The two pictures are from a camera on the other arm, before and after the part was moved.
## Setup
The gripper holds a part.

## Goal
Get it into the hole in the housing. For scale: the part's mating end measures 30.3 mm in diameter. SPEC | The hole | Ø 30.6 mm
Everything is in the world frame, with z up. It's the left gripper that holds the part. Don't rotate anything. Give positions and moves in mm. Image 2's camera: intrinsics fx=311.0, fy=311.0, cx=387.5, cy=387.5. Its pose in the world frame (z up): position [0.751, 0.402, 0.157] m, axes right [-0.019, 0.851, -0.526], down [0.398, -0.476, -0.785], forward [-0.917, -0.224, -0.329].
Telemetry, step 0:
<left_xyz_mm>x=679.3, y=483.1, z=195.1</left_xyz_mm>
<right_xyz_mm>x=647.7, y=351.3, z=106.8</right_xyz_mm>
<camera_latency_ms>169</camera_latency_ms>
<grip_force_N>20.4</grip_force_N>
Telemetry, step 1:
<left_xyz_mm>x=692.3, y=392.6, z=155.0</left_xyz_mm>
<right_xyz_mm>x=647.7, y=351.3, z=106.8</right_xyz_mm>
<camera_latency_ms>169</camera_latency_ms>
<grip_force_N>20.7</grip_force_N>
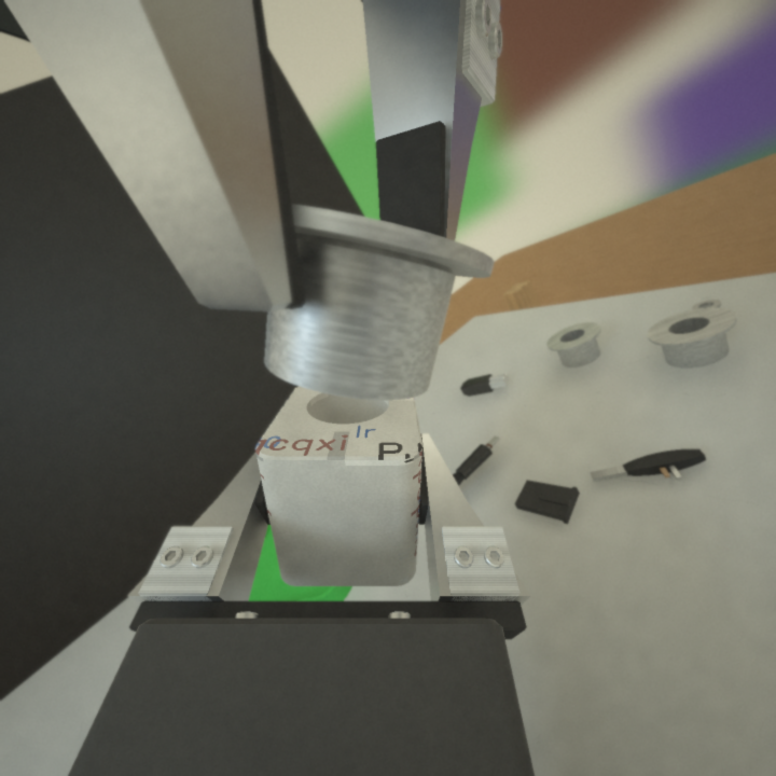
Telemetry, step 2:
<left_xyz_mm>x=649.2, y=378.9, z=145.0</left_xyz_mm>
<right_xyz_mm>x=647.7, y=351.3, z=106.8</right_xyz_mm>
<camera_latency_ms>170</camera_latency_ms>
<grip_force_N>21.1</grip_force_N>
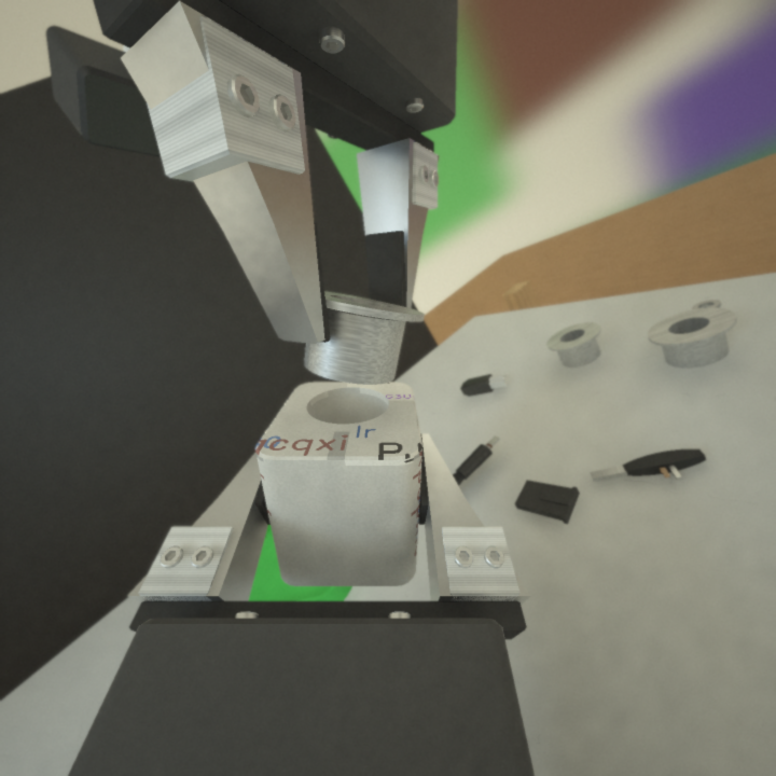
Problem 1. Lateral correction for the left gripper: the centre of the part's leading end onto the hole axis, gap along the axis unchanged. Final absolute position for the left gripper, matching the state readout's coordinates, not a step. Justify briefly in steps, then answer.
Now at x=649.2, y=378.9, z=145.0
Move by x=-5.9, y=-1.9, z=1.2
x: 649.2 - 5.9 = 643.3
y: 378.9 - 1.9 = 377.0
z: 145.0 + 1.2 = 146.2
Final answer: x=643.3, y=377.0, z=146.2

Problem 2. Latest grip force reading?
21.1 N

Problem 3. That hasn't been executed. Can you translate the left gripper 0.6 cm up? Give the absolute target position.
x=649.2, y=378.9, z=151.0
